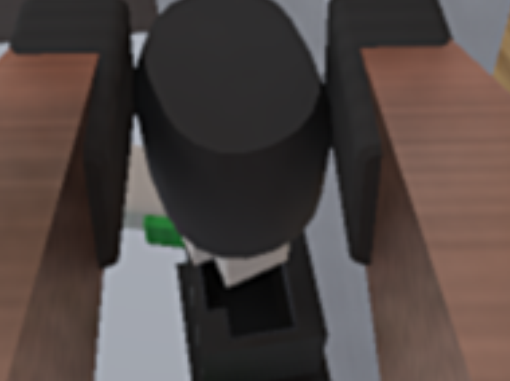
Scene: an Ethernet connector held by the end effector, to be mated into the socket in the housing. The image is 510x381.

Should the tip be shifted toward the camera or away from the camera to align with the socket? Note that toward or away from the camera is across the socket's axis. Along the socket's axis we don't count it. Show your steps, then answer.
Tip at (233, 222), socket at (252, 278)
Gap along the axis ≈ 13.8 mm
Pushed straight in, it lands at (233, 268)
Its miss has a component of 8.9 px away from the camera
Scale that way ≈ 8.61 px/mm
Offset = 8.9 / 8.61 = 1.0 mm
So: toward
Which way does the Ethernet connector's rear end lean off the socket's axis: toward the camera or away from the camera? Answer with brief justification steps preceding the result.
If it were straight, the Ethernet connector would be seen about 22° from end-on
It's seen about 20° from end-on
Its rear end leans 22 - 20 = 2° toward the camera, so its tip points away from the camera
So: toward
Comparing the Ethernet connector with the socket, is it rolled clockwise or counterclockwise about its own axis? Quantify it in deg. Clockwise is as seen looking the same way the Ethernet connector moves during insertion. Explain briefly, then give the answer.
Across its tip, its midline runs from (195, 239) to (271, 205)
Matched to the socket, that would run from (192, 229) to (274, 215)
So it's rolled about 15° counterclockwise
So: counterclockwise, 15°
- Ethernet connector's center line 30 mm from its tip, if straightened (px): (234, 74)
